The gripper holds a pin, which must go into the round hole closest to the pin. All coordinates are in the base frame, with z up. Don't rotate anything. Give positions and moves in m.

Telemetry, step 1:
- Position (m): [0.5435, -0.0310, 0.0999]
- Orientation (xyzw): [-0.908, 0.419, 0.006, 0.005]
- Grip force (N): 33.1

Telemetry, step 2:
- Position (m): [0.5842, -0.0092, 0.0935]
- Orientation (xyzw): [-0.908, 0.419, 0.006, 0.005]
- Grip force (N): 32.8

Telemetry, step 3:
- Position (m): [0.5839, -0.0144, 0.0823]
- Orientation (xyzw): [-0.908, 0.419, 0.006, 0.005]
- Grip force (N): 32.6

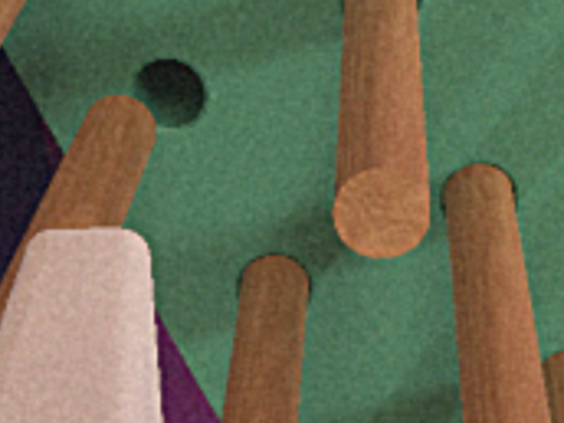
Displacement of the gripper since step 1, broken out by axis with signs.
[0.0404, 0.0166, -0.0176]
